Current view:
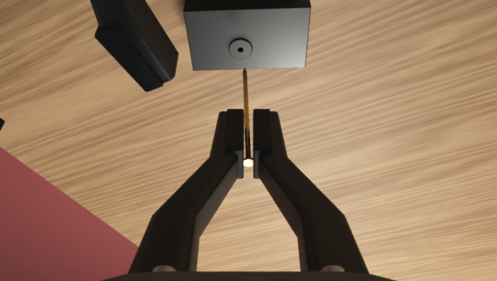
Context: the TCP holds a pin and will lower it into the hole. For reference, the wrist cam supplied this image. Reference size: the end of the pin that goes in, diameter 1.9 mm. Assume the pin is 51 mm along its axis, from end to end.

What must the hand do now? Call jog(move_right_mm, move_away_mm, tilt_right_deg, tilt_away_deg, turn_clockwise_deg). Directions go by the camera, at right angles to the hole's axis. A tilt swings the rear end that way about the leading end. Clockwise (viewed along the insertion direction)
jog(-1.8, -0.4, -1, -3, 0)
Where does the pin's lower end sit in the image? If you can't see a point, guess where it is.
(244, 67)
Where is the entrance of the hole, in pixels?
(240, 49)
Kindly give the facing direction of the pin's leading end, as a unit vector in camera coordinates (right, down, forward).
[-0.03, -0.77, 0.64]
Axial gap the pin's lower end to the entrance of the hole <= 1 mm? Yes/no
no
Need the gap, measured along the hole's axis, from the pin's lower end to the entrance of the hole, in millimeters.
13
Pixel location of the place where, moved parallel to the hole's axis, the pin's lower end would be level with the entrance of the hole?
(244, 50)
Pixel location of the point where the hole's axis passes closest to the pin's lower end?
(240, 67)
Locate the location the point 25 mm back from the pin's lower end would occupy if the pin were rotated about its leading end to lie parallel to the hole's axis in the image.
(244, 106)
